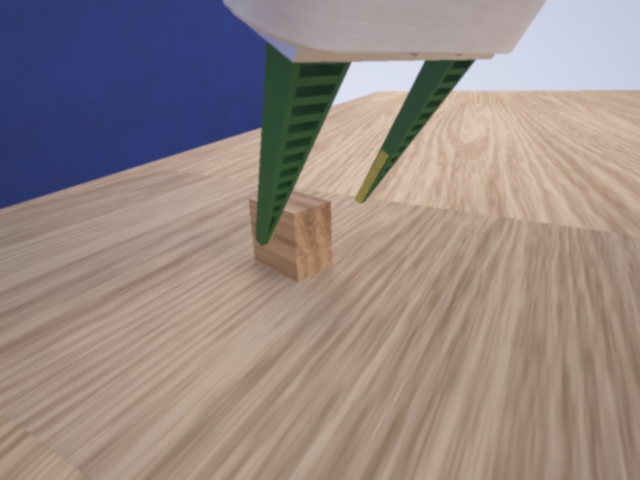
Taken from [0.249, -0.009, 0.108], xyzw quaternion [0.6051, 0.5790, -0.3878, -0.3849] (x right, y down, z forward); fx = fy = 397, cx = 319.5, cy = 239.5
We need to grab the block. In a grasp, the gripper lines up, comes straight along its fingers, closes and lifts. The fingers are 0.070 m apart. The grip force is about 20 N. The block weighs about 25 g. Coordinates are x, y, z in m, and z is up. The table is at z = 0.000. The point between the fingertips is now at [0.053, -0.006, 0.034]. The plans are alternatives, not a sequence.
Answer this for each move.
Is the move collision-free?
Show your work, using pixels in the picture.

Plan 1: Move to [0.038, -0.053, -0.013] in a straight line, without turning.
Path of the gripper's tip: [317, 218] to [241, 283]
Height above the table: 0.034 m to -0.013 m
After 0.049 m, a finger hits the table at [210, 294].
Answer: No

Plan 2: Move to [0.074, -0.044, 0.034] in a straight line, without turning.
Path of the gripper's tip: [317, 218] to [238, 235]
Height above the table: 0.034 m to 0.034 m
After 0.024 m, a finger hits the block at [320, 205].
Answer: No

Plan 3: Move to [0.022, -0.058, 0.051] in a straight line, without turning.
Path of the gripper's tip: [317, 218] to [226, 174]
Height above the table: 0.034 m to 0.051 m
Nothing is in the way.
Answer: Yes

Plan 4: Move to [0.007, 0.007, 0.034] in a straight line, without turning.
Path of the gripper's tip: [317, 218] to [337, 191]
Height above the table: 0.034 m to 0.034 m
After 0.025 m, a finger hits the block at [291, 212].
Answer: No
